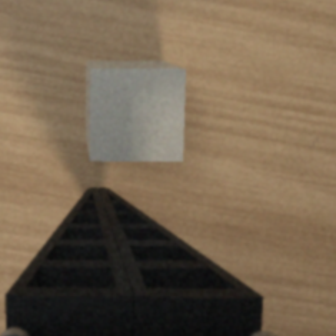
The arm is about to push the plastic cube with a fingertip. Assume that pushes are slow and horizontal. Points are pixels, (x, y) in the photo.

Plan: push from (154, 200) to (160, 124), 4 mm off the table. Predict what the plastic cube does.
It slides, and turns counterclockwise by about 20° (seen from above).
